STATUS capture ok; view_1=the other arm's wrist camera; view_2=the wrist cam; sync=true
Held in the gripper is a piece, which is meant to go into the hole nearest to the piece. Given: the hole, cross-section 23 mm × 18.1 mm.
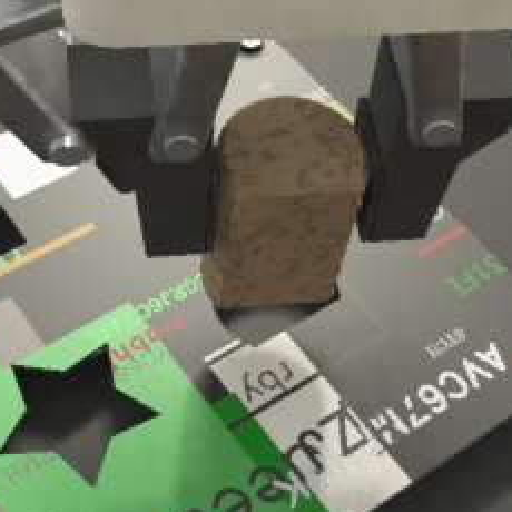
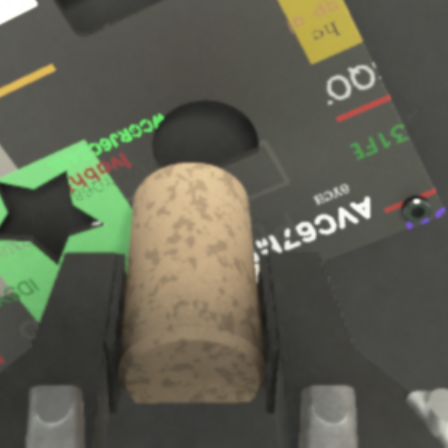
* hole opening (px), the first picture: [276, 296]
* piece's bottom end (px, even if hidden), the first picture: [267, 273]
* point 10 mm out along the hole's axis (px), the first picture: [280, 263]
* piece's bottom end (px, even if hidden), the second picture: [190, 201]
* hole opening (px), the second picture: [205, 146]
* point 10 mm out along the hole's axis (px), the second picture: [205, 176]
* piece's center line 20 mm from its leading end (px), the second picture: [191, 291]
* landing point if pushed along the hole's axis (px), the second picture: [191, 161]
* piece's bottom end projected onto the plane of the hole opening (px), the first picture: [262, 316]

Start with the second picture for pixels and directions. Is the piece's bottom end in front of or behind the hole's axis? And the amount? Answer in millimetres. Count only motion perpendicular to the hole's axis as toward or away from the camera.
behind, 4.0 mm

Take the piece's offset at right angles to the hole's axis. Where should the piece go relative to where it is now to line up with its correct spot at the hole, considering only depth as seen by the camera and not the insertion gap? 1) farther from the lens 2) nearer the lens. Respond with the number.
2

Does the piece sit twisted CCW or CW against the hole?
It sits twisted 28° CW.

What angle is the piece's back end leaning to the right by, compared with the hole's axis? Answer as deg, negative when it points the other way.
1

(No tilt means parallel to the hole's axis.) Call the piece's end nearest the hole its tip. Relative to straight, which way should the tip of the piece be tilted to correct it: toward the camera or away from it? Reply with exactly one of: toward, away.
away

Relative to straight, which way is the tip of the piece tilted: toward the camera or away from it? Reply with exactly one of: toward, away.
toward

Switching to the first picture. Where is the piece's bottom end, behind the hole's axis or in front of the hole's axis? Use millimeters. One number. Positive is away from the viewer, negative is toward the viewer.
-4.6

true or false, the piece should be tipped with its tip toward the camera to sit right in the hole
true

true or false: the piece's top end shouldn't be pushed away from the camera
false
